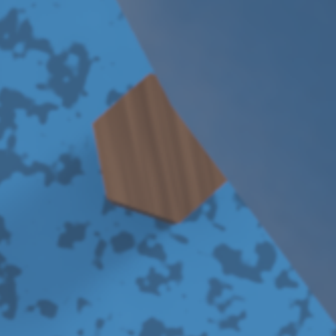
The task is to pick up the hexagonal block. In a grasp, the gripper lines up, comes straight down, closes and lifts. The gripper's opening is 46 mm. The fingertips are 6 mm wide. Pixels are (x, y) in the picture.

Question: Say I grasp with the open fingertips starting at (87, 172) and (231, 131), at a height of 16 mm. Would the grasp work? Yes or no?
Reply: Yes
